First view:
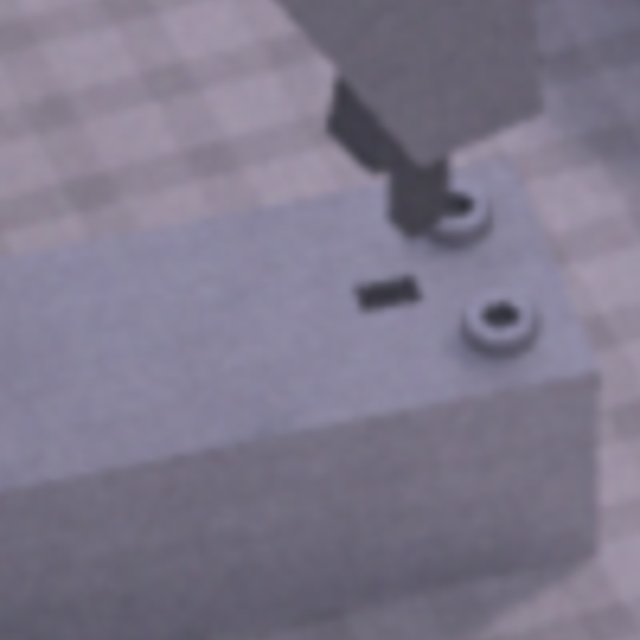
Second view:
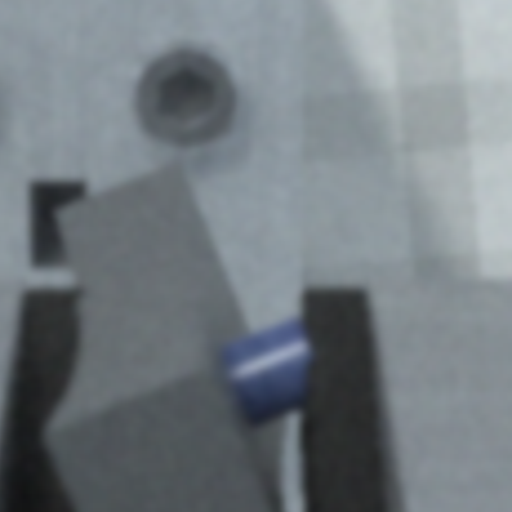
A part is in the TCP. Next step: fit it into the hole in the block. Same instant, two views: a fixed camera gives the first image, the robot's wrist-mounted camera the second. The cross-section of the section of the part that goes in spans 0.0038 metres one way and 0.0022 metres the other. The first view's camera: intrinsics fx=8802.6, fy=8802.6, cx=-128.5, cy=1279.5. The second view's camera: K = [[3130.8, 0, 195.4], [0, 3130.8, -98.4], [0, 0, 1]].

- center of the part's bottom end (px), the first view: (417, 226)
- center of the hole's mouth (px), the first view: (387, 293)
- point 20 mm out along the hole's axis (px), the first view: (383, 73)
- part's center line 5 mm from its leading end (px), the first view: (419, 172)
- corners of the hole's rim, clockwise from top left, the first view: (352, 287), (413, 274), (423, 300), (362, 313)
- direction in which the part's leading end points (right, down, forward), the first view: [0.03, 0.64, 0.77]
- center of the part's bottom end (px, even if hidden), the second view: (166, 262)
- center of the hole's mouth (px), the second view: (58, 224)
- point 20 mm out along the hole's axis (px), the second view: (37, 340)
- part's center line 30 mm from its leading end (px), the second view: (188, 460)
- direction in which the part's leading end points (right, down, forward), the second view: [-0.03, -0.11, 0.99]
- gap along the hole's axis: 10.5 mm
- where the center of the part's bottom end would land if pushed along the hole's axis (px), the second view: (168, 207)
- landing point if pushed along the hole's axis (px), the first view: (419, 340)

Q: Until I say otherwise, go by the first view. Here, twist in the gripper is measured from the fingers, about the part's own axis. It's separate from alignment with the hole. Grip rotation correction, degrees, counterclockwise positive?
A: -22°

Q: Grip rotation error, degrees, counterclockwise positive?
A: +22°

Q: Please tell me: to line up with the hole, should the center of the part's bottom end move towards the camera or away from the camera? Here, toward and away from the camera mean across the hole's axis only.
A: away

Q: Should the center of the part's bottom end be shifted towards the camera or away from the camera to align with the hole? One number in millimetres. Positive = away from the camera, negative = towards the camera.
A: 4.8

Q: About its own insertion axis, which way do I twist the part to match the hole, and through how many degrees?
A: Clockwise, through 22 degrees.

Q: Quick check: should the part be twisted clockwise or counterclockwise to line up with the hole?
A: clockwise

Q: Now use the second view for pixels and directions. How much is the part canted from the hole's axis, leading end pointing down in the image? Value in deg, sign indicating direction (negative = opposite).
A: 1

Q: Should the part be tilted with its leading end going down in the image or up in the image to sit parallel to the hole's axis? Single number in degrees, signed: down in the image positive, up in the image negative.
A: -1
